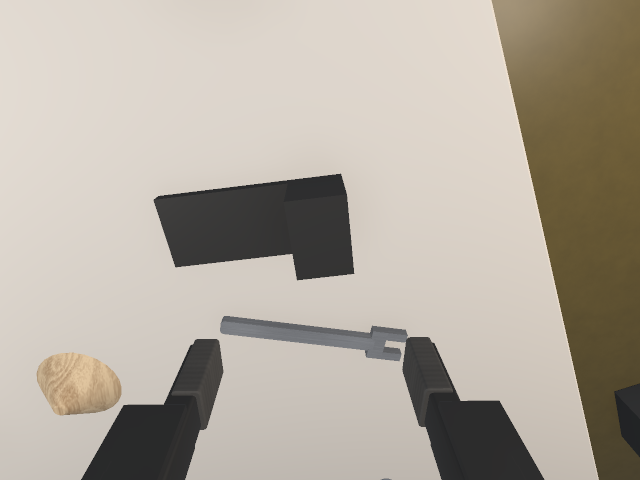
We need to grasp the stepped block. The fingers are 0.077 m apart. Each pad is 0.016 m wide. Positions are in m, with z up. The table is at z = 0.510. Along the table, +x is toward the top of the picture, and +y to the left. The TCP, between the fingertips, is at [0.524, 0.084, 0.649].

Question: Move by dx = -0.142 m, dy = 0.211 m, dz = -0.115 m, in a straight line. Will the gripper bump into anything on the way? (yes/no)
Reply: no
